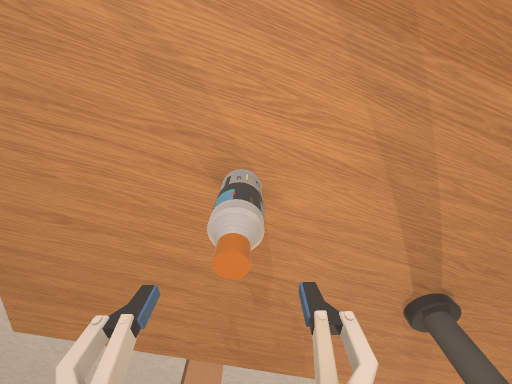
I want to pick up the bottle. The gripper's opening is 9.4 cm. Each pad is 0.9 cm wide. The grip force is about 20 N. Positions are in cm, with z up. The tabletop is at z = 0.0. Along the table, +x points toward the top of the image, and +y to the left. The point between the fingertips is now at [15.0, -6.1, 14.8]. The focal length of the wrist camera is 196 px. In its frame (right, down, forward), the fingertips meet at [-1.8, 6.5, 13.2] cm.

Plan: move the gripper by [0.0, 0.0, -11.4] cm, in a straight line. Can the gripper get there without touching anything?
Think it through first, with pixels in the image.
Path of the gripper's tip: [228, 288] to [240, 203]
Height above the table: 14.8 cm to 3.3 cm
After 6.7 cm, the body of the gripper hits the bottle at [249, 262].
Answer: No
